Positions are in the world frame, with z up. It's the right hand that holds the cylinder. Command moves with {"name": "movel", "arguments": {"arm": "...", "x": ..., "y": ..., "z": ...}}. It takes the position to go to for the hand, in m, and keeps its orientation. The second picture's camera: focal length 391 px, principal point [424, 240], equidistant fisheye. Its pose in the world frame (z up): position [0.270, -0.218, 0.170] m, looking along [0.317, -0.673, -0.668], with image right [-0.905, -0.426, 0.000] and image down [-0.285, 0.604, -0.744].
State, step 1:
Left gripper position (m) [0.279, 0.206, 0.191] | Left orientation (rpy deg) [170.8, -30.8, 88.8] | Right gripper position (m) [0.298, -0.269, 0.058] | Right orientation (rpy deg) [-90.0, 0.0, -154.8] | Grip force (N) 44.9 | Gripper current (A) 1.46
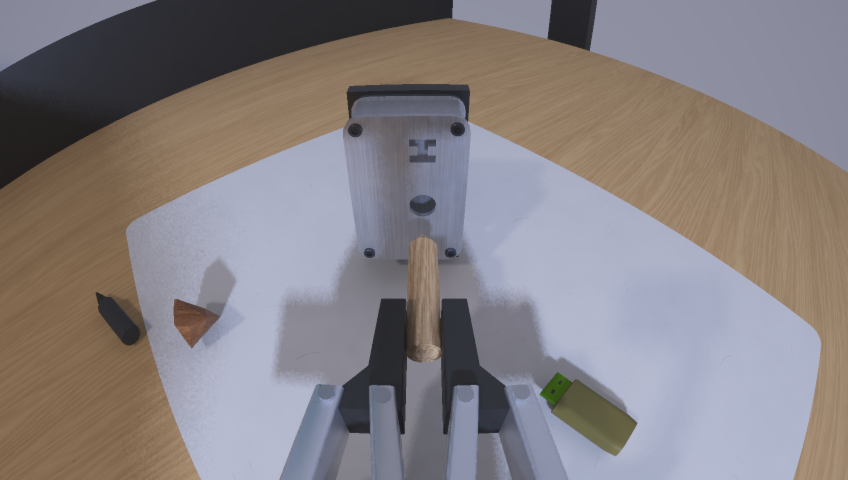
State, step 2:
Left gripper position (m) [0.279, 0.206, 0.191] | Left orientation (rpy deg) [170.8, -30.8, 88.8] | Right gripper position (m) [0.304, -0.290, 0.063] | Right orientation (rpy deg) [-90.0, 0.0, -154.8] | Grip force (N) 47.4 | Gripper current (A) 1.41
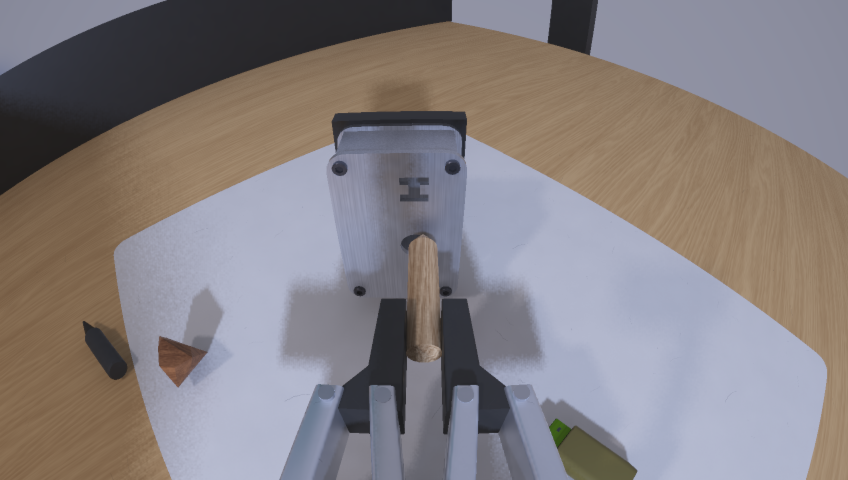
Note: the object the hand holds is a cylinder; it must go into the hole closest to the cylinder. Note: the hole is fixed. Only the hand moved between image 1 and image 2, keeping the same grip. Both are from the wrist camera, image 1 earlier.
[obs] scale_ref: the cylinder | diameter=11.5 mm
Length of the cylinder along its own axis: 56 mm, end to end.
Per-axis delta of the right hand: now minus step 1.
[0.006, -0.021, 0.005]

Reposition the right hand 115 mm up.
{"name": "movel", "arguments": {"arm": "right", "x": 0.304, "y": -0.290, "z": 0.178}}
